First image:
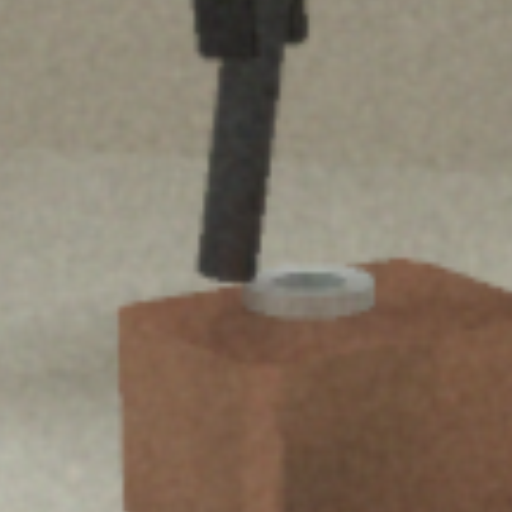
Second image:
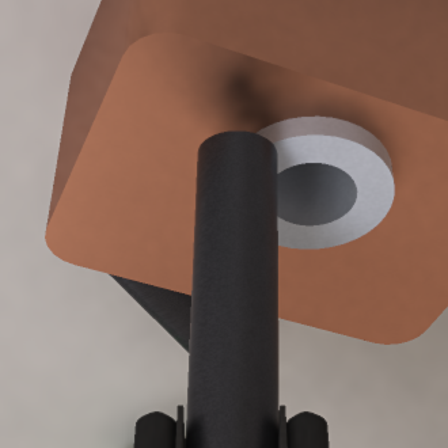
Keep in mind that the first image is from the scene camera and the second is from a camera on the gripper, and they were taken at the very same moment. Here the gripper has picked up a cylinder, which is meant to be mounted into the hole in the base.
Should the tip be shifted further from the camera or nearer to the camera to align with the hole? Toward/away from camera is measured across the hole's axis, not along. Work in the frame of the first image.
Further
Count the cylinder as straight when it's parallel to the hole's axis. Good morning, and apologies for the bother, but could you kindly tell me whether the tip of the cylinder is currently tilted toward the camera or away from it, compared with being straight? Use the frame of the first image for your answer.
Away
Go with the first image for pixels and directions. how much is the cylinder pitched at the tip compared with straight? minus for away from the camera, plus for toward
-6°
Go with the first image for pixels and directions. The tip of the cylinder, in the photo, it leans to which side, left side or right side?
left
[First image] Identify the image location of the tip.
[226, 271]
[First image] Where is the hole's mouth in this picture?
[308, 280]
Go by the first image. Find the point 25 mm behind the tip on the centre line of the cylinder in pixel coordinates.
[240, 152]
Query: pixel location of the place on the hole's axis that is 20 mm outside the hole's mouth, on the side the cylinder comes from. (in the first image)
[308, 182]
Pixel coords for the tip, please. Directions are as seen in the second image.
[237, 154]
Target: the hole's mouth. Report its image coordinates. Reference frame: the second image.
[311, 195]
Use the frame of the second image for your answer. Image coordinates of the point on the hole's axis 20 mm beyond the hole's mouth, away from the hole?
[317, 290]
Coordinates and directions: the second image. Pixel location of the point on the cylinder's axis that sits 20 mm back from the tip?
[235, 266]
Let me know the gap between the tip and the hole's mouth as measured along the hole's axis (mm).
3
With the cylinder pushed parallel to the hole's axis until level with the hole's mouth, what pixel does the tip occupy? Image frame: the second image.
[237, 142]
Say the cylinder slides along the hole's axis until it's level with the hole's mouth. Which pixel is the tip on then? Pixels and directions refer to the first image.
[226, 285]
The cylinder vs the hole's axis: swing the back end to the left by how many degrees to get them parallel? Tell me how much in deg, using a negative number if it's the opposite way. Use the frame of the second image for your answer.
-1
